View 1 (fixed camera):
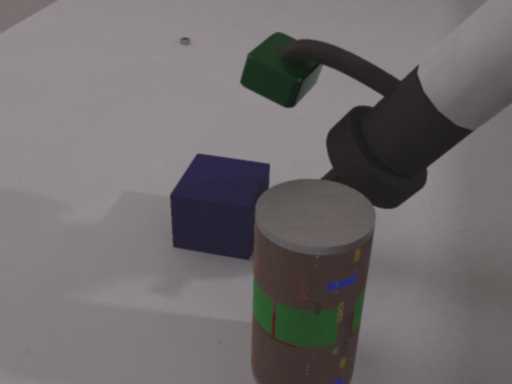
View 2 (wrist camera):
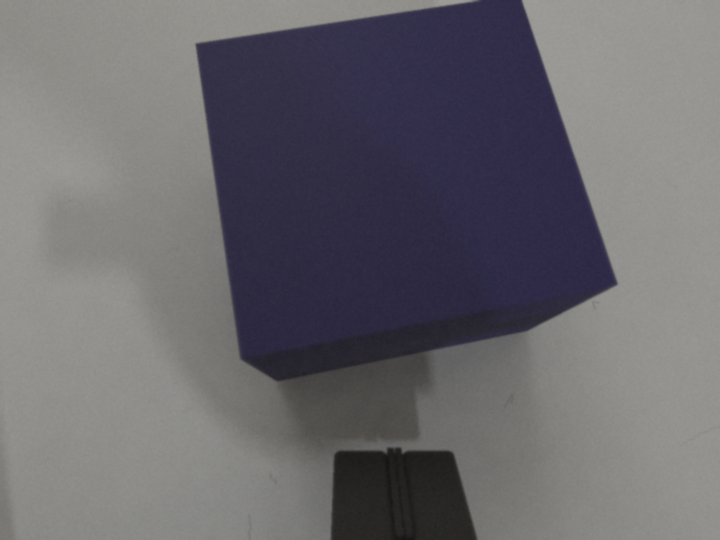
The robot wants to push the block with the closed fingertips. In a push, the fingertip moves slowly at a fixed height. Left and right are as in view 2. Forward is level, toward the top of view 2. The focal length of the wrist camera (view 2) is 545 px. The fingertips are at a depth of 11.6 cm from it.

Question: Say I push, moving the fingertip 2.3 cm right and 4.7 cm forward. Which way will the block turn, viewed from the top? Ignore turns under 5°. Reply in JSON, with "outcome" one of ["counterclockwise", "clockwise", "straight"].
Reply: {"outcome": "counterclockwise"}

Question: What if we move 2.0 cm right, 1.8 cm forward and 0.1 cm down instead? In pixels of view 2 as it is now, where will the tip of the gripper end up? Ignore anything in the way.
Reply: (481, 399)

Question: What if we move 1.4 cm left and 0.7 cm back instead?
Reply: (327, 520)

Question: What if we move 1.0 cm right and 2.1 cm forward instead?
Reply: (436, 383)

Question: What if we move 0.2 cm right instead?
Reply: (401, 484)
